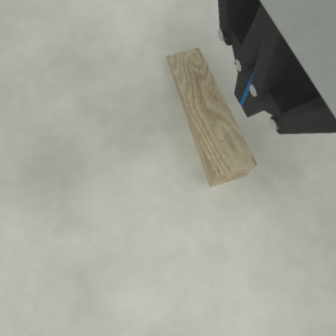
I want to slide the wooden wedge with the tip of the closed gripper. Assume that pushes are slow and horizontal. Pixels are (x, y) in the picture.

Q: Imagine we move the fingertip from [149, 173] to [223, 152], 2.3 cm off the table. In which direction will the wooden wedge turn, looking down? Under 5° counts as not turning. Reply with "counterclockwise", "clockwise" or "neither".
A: counterclockwise
